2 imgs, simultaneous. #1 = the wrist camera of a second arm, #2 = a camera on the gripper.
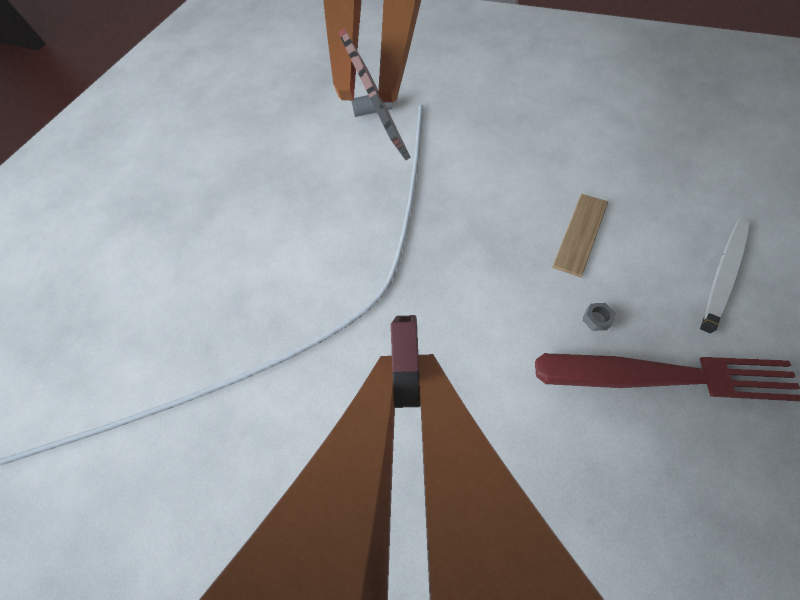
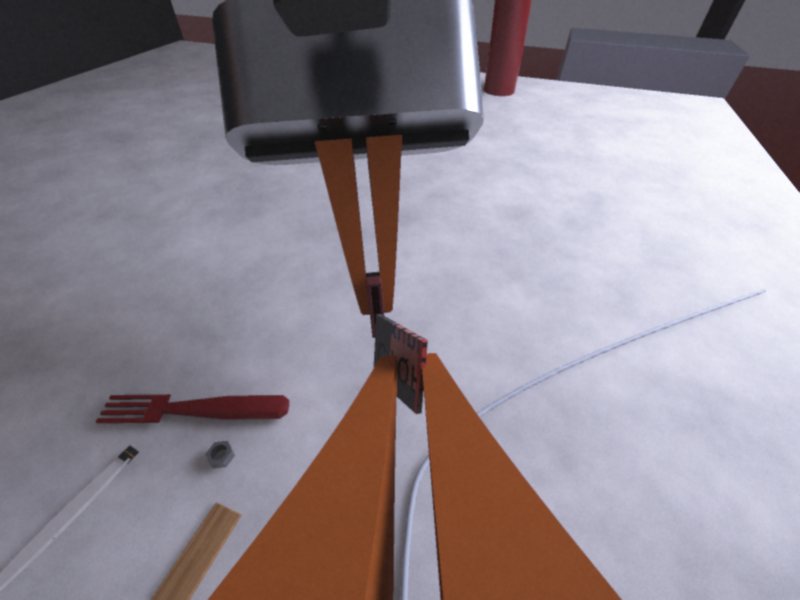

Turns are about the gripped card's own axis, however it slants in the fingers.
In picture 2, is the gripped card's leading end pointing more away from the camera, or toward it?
away
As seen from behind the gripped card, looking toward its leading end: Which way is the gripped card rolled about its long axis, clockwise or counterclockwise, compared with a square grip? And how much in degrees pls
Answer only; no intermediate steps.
clockwise, 9°
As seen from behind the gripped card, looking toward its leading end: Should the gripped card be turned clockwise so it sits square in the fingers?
no
